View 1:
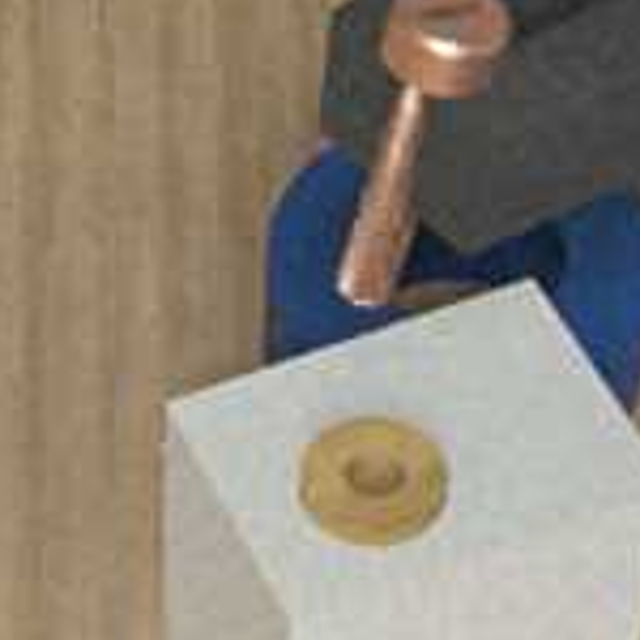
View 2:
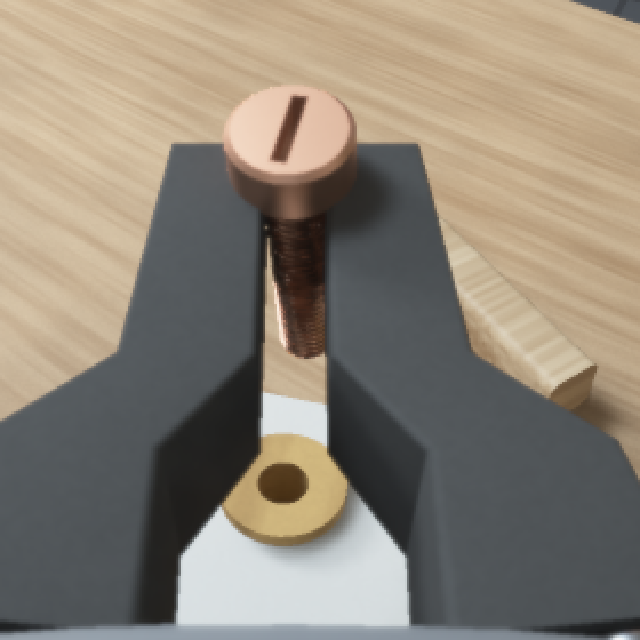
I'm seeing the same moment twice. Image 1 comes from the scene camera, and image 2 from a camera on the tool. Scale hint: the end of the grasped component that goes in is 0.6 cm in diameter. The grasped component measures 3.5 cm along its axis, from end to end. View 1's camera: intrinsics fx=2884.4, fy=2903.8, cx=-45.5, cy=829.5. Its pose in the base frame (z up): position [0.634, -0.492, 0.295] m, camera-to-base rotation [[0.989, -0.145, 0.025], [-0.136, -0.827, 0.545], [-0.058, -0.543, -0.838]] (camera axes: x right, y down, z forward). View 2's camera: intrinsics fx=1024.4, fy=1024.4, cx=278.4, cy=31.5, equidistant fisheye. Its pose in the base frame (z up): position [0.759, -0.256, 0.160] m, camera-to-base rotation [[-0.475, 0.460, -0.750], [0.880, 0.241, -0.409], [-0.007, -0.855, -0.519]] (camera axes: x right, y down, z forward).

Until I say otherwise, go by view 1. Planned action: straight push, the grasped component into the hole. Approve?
No. Tilt the grasped component's tail end 10 deg to the left and 5 deg toward the viewer, pivoting on its tip. Shift the grasped component 2.8 mm to the right and 1.2 mm toward the viewer. Then guide it straight in.
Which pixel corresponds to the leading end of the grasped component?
(364, 287)
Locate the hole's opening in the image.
(374, 474)
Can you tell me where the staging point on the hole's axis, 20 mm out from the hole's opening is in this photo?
(386, 349)
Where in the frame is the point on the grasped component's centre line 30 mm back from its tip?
(441, 50)
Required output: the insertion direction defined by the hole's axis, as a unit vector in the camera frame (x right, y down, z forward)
[0.06, 0.54, 0.84]
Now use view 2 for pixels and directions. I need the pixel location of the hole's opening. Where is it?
(283, 483)
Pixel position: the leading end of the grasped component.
(307, 337)
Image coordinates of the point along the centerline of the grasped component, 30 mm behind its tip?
(292, 162)
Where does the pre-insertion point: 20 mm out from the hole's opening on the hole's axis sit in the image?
(282, 388)
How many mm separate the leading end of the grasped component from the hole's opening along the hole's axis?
27.7 mm
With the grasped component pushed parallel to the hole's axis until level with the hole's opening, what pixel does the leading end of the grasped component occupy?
(304, 475)
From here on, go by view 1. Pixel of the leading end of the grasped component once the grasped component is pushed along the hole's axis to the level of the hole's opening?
(349, 463)
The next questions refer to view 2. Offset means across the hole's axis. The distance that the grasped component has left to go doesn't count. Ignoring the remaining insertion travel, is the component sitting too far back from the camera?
Yes.
